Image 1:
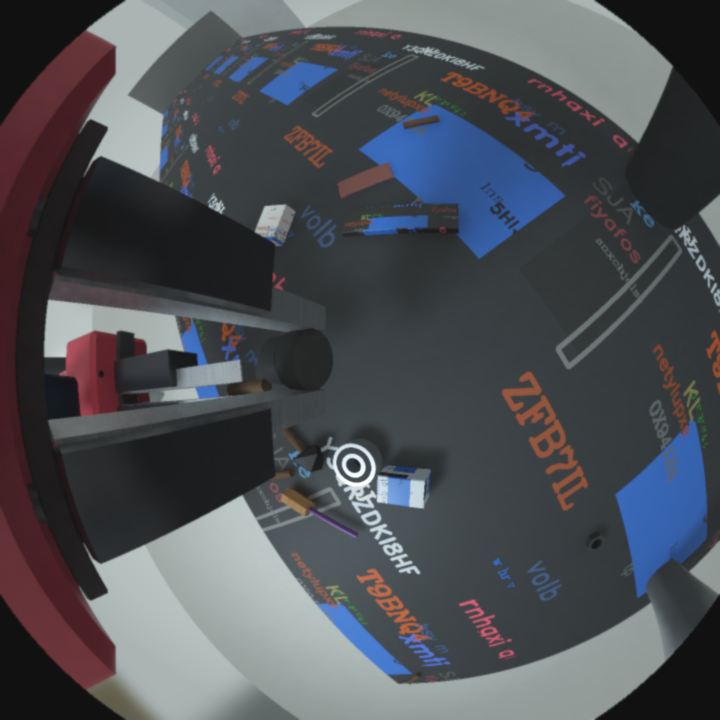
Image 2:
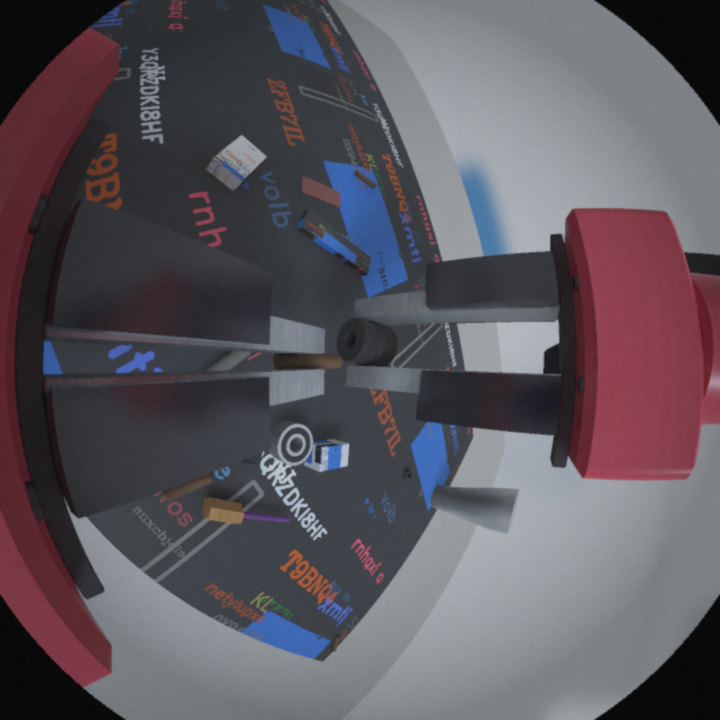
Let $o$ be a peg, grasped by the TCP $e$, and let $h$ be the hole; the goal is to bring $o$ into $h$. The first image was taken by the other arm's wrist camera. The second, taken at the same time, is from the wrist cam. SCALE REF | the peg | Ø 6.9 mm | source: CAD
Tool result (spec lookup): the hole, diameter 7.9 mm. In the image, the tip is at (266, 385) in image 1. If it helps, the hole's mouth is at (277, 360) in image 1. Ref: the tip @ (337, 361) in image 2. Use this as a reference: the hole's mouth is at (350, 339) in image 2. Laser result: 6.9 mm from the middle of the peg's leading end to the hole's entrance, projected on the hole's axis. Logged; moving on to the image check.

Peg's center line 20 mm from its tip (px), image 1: (243, 388)
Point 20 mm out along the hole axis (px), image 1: (251, 360)
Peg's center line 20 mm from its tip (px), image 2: (300, 361)
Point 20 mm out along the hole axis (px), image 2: (317, 330)
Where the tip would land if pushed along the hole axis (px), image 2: (348, 363)
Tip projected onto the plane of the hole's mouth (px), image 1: (276, 386)
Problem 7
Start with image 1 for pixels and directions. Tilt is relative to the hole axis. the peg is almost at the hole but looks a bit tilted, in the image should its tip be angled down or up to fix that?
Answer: its tip should be angled down.
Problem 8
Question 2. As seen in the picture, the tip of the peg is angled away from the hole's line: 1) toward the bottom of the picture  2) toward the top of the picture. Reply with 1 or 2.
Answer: 2
